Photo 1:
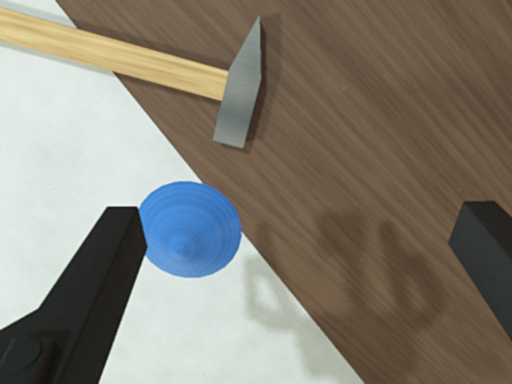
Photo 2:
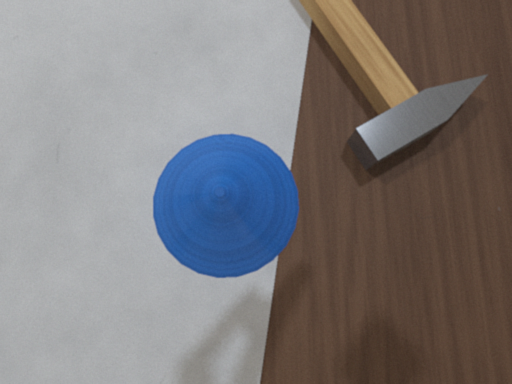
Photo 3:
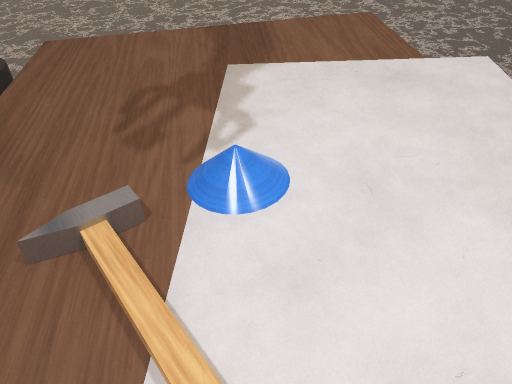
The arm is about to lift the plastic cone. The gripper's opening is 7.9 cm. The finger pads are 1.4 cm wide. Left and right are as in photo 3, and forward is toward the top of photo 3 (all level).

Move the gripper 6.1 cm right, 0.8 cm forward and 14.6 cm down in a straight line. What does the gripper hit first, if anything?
Nothing
